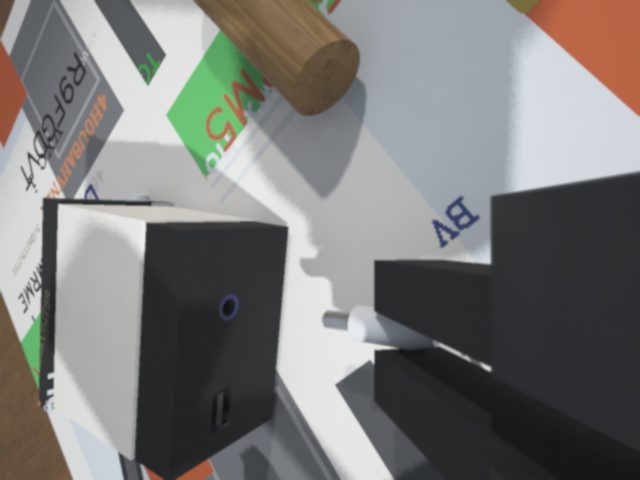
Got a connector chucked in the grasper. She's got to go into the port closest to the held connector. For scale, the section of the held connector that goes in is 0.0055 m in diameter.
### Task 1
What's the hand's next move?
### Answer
Tilt the connector's tail end 6.8° toward the bottom of the picture and 5.0° to the far side, pivoting on its leading end. Shift the connector 5.0 mm toward the bottom of the picture and 10.0 mm to the near side. Then guide it straight in.

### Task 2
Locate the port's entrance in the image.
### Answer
[228, 307]

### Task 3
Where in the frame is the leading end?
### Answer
[325, 318]

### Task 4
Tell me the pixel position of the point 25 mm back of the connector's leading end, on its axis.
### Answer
[403, 329]

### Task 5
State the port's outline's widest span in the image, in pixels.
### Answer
19 px

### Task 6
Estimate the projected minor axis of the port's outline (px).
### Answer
12 px

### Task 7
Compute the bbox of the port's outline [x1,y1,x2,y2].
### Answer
[222, 298, 235, 316]

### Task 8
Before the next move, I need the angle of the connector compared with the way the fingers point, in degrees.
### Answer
42.6°

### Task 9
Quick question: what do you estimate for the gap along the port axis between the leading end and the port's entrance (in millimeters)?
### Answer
28.7 mm

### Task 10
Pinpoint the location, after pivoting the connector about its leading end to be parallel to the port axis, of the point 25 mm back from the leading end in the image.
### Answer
[403, 341]

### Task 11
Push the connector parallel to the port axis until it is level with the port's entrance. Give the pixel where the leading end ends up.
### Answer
[253, 298]

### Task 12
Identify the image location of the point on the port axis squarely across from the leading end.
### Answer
[303, 330]
